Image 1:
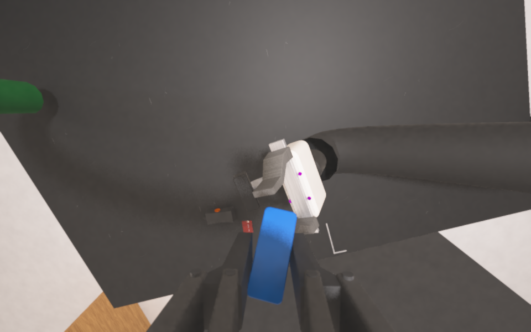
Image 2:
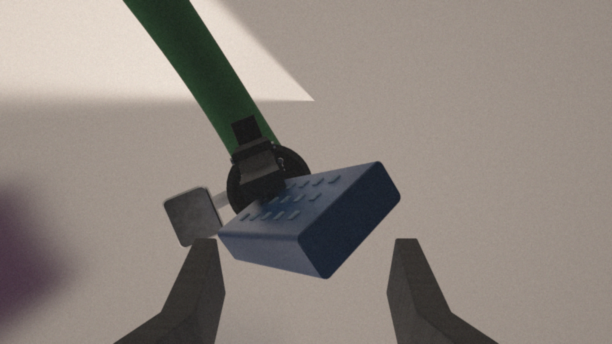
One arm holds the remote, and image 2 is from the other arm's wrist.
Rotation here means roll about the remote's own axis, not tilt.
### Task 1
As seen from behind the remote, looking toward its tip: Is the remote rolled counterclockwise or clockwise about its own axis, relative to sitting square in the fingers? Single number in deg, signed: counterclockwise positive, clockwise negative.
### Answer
-12

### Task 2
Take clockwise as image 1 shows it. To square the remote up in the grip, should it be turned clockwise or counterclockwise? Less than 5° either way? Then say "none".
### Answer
Counterclockwise

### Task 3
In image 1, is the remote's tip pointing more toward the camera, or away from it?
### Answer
Away

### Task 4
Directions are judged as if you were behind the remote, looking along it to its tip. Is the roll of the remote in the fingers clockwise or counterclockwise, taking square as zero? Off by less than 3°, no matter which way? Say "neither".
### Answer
Clockwise

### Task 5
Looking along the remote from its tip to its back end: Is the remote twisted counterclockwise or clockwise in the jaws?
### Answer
Counterclockwise
